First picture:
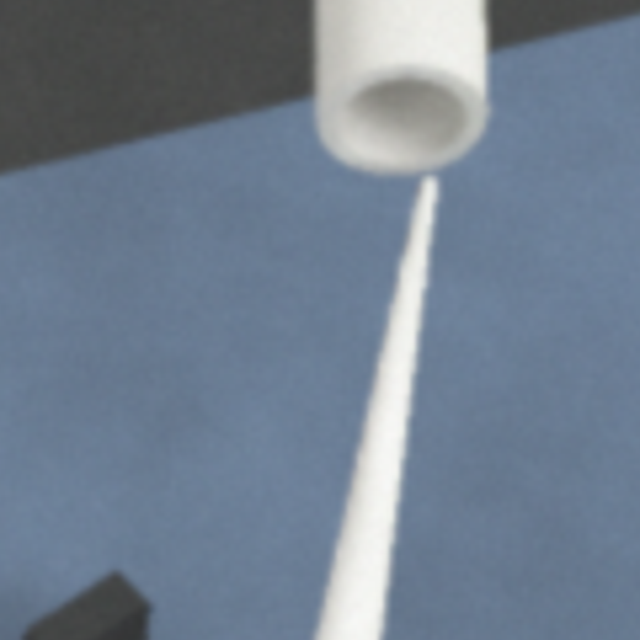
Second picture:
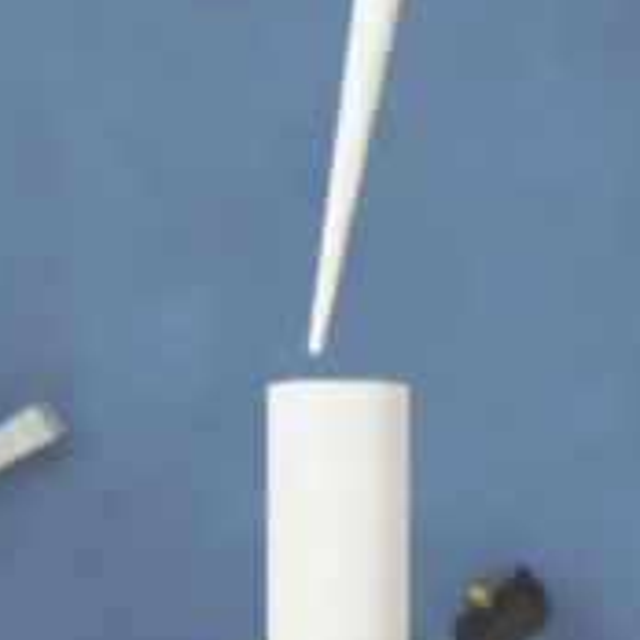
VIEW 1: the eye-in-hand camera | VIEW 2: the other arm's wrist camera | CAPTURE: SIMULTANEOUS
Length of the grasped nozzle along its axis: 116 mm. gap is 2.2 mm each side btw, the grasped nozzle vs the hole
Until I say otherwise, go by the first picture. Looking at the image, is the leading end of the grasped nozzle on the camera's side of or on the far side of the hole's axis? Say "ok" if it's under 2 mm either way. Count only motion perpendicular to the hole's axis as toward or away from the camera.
far side
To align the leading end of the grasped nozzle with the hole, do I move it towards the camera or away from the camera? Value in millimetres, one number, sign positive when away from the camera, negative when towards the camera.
-2.8
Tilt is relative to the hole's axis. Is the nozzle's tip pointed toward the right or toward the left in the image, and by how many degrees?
Toward the right, 10°
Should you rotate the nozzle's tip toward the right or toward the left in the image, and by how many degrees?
Toward the left, 10°
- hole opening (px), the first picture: (402, 121)
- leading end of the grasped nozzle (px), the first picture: (428, 182)
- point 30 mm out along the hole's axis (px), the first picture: (408, 478)
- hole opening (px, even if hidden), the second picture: (338, 387)
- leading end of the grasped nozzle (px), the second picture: (314, 352)
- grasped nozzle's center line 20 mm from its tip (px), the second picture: (350, 148)
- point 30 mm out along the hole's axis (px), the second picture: (338, 70)
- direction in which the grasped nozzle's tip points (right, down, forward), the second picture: [-0.17, 0.98, -0.05]
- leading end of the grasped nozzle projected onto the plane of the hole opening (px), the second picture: (314, 389)
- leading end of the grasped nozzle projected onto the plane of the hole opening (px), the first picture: (427, 143)
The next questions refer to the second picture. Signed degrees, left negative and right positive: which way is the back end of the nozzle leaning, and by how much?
+10°
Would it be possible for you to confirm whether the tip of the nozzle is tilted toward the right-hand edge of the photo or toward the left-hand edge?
It is tilted toward the left-hand edge.
